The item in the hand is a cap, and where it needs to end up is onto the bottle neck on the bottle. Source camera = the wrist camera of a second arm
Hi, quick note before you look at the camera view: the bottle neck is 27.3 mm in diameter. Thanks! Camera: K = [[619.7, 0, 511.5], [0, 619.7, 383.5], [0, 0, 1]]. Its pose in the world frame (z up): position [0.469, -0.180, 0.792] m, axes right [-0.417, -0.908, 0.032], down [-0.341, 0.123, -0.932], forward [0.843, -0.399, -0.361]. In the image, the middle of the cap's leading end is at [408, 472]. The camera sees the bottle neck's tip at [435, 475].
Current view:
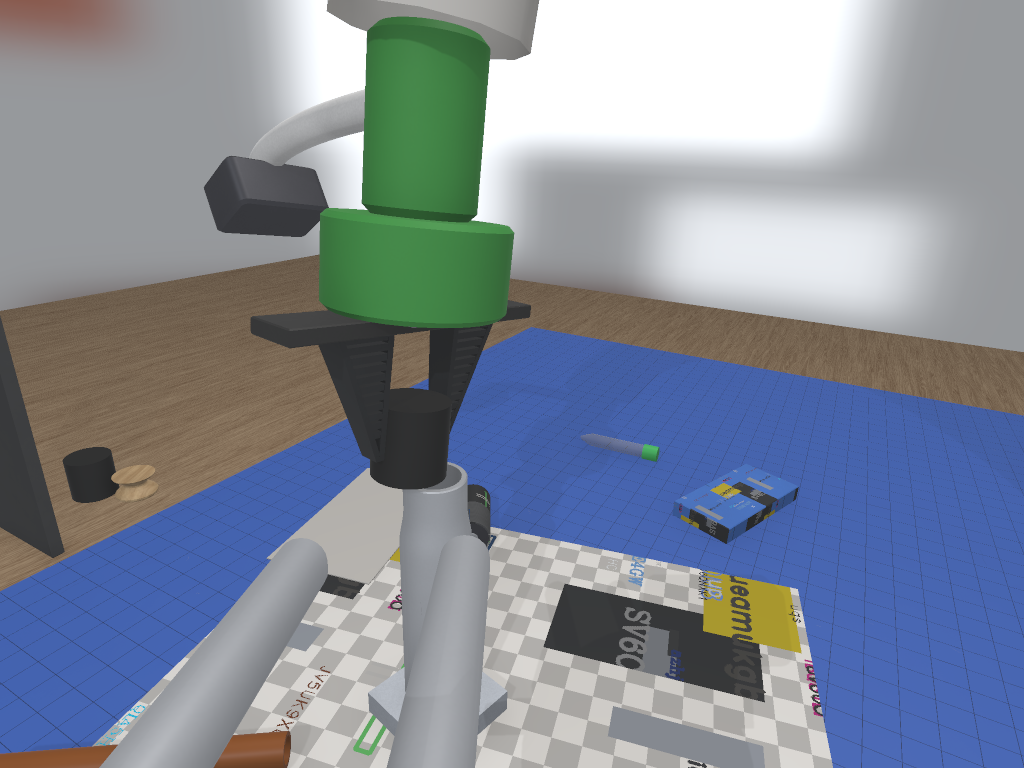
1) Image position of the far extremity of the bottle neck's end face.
[434, 461]
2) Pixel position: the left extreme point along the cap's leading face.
[369, 471]
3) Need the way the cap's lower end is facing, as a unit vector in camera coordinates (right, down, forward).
[-0.10, 0.96, 0.28]
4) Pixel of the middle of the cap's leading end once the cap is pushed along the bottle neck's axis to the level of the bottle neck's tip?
[408, 480]
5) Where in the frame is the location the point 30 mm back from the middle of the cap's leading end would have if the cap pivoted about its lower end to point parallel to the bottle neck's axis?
[406, 405]
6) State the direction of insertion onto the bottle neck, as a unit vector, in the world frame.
[0.00, 0.00, -1.00]
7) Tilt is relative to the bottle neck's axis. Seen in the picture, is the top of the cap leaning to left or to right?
right
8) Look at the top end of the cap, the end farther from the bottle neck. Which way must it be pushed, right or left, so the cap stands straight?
Left
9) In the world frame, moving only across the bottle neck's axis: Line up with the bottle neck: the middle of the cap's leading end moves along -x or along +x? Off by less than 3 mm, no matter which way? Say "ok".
ok
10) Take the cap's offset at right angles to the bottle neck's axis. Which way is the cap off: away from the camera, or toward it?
toward
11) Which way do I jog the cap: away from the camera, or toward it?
away
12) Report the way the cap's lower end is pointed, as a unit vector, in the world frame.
[-0.05, 0.10, -0.99]
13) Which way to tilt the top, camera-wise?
Toward the camera.
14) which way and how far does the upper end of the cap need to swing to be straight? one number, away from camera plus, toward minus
-4°
